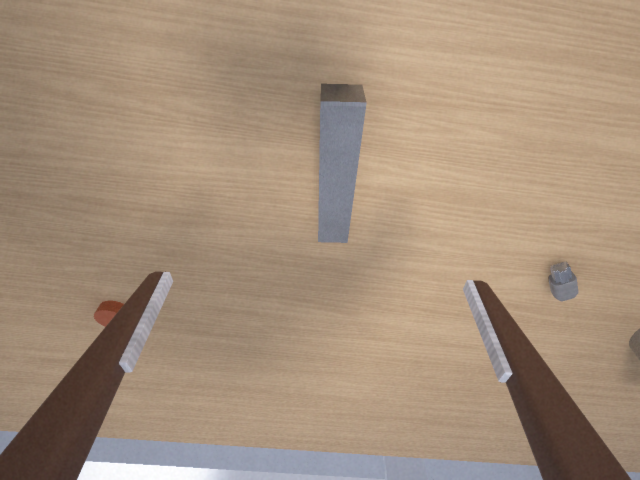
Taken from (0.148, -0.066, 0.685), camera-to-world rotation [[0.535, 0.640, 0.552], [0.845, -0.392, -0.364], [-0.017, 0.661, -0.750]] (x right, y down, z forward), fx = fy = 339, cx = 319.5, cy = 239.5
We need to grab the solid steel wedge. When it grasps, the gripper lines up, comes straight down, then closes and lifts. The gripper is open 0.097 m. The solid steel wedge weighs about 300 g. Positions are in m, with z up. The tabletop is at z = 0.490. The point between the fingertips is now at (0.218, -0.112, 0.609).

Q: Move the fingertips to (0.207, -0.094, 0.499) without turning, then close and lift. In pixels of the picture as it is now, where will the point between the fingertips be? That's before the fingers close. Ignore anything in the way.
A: (340, 102)

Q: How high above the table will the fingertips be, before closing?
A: 0.009 m

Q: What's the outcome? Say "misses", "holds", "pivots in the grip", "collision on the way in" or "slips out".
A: holds

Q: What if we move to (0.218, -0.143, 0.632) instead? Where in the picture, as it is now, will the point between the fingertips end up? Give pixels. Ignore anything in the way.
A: (234, 368)

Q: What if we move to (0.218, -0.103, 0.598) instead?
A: (342, 246)
